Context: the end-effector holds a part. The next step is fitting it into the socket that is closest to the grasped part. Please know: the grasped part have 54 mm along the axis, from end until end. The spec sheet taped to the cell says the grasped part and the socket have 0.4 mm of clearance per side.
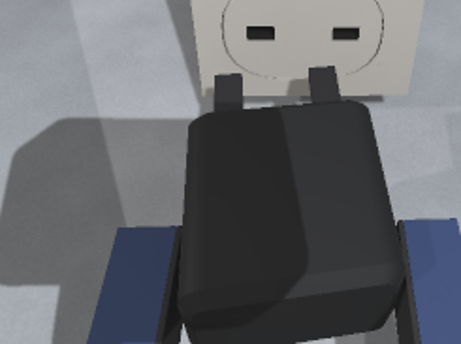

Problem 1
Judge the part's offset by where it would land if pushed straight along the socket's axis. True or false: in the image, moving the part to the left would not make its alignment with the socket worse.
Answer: False
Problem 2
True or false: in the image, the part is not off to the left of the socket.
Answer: False
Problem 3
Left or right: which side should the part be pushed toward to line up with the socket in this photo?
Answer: right
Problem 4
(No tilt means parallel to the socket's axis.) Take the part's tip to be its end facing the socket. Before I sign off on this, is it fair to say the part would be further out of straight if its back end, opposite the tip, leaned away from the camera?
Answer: Yes
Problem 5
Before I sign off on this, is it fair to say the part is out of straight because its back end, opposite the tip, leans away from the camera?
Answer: Yes
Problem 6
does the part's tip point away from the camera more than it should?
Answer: no
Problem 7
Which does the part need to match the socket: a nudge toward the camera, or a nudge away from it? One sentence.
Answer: It needs a nudge toward the camera.
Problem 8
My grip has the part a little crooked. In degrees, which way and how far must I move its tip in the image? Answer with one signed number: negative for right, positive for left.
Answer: -6°
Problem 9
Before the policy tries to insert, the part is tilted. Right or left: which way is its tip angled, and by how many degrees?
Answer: Left, 6 degrees
